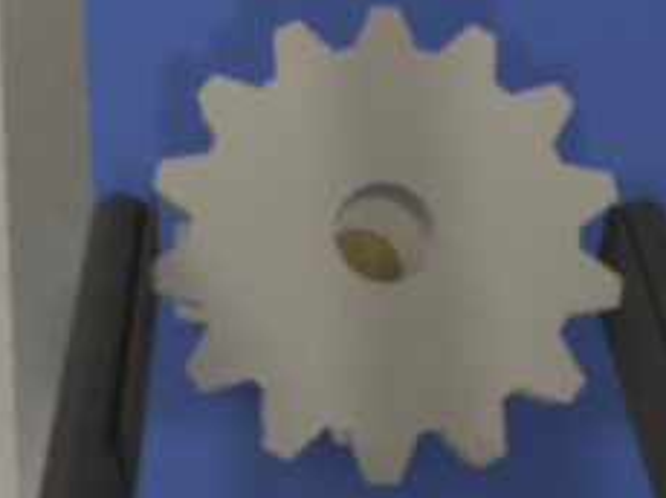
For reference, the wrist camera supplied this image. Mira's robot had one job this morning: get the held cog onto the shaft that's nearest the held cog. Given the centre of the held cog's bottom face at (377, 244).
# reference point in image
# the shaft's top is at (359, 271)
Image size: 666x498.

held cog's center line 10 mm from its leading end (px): (383, 234)
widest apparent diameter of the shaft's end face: 87 px
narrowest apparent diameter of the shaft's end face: 85 px
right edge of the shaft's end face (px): (402, 271)
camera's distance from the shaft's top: 17.7 cm
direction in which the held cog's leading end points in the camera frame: [0.01, 0.28, 0.96]
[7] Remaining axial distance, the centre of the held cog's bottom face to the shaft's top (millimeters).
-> Hard to tell from nearly end-on: roughly 3 to 21 mm. A look from the side would settle it.
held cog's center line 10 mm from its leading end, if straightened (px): (384, 243)
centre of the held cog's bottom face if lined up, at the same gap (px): (365, 273)
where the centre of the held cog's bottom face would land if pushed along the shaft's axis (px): (370, 244)
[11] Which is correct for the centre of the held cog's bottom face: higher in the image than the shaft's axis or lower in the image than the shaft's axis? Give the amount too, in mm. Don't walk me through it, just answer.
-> higher, 4 mm
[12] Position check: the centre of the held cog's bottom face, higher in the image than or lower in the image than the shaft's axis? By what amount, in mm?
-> higher, 4 mm
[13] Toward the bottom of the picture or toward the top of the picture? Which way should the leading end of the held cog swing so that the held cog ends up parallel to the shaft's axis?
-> up
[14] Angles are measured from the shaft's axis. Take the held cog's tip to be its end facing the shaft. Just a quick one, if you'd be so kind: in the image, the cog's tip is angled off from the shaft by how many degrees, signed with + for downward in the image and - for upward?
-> +7°
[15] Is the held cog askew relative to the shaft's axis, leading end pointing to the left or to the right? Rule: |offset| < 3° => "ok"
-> ok
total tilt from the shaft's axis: 7°
